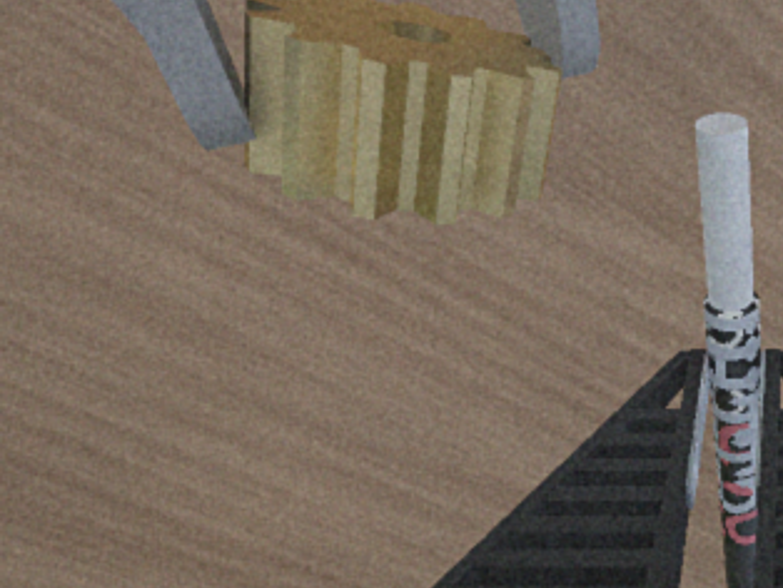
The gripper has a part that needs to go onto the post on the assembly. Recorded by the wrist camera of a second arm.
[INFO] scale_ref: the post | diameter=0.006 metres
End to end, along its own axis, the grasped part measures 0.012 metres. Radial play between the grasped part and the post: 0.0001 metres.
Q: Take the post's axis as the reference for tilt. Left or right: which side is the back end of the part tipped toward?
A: Right
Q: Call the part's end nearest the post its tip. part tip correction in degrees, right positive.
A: 18
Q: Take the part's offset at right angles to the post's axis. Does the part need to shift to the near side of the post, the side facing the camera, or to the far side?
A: far
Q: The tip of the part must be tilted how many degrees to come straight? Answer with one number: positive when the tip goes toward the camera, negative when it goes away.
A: -5°
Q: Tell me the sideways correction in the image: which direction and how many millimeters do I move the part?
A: Right, 31.2 mm
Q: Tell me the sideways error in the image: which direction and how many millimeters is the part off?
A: Left, 31.2 mm
